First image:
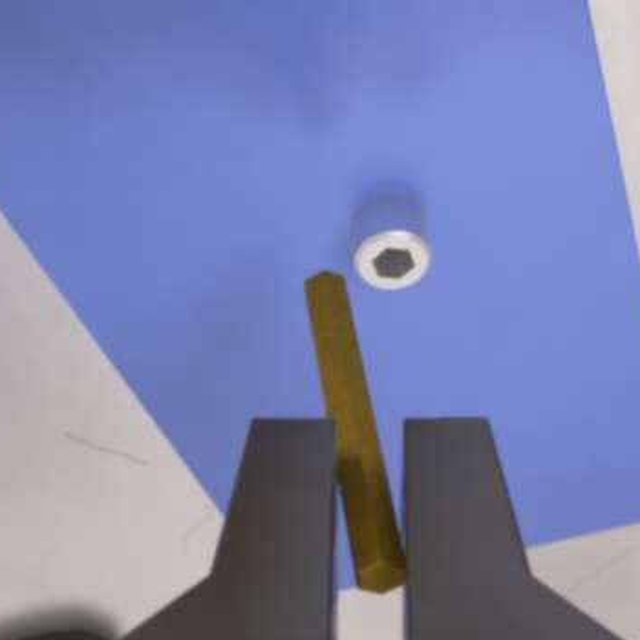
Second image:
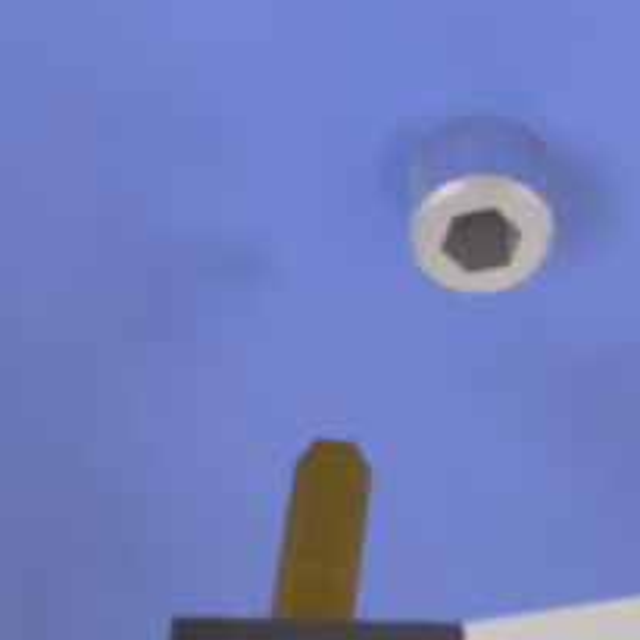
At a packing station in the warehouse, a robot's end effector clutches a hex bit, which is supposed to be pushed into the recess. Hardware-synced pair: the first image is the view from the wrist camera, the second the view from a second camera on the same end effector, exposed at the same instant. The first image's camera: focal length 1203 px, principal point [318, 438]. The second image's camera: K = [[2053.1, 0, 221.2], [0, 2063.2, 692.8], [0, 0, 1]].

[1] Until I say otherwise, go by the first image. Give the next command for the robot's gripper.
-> Tilt the hex bit's back end 5 degrees left and 3 degrees farther from the camera, pivoting on its leading end. Turn it 18 degrees counterclockwise, as seen from its back end. Move the hex bit 0.0062 m right and 0.0071 m farther from the camera. Then push it straight in.
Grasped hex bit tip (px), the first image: [324, 285]
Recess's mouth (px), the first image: [393, 263]
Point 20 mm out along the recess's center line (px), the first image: [412, 428]
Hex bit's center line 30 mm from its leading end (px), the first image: [381, 573]
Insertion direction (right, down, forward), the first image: [-0.04, -0.77, 0.64]
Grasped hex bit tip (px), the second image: [333, 463]
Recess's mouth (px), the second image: [481, 241]
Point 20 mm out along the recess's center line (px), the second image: [487, 523]
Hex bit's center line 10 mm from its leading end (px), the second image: [314, 598]
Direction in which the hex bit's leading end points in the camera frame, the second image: [0.13, -0.70, 0.71]
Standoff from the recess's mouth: 0.0096 m
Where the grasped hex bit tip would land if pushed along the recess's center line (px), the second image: [339, 337]
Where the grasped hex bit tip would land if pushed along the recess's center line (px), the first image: [319, 210]
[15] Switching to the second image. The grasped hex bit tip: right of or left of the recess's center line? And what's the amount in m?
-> Left, 0.0071 m
